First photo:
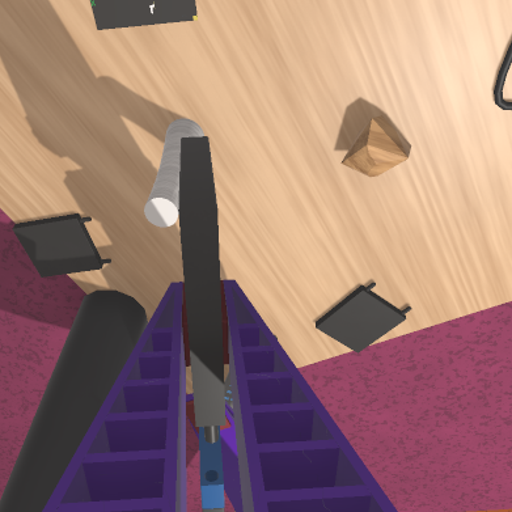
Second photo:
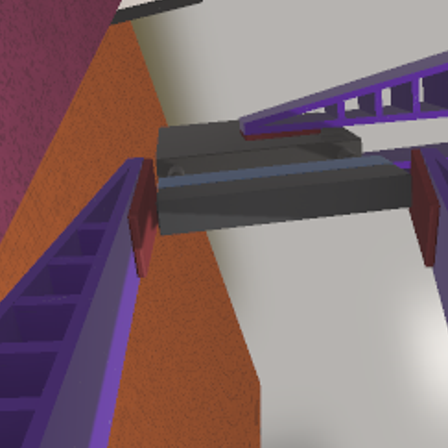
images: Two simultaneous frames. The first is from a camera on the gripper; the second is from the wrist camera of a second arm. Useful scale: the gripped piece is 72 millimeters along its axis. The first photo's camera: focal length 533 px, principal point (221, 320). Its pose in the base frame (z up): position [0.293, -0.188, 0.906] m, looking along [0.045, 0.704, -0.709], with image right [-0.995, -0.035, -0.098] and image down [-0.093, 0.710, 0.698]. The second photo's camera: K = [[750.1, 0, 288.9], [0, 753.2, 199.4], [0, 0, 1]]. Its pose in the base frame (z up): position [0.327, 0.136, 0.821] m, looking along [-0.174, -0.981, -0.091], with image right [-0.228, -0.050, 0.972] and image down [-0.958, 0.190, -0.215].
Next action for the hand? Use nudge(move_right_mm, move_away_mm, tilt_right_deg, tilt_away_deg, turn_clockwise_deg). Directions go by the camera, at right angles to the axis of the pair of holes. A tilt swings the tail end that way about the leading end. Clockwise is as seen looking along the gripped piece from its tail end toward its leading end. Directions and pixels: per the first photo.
nudge(-0.6, 0.3, 0, 0, 0)
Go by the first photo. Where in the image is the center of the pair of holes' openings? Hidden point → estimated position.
(209, 423)
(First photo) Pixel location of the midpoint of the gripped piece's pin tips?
(209, 387)
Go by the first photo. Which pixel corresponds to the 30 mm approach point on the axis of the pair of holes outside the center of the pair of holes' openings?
(205, 352)
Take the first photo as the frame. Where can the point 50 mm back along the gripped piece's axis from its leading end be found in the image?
(200, 247)
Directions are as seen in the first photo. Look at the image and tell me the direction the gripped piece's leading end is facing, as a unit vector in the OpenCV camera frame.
[0.03, 0.83, 0.55]
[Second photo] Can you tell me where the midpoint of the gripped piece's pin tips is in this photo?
(266, 170)
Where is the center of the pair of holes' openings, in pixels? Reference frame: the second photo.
(272, 181)
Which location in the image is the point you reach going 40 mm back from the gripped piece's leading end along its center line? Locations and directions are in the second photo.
(250, 145)
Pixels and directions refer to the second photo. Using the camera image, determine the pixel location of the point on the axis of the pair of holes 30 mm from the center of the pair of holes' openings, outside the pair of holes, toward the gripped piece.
(258, 159)
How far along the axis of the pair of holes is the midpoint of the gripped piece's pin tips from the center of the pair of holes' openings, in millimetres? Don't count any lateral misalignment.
15.9 mm
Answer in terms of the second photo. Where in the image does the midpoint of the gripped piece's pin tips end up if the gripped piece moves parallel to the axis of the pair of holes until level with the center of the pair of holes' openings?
(274, 183)
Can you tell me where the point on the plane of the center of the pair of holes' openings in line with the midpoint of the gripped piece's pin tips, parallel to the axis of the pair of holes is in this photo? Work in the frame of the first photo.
(210, 423)
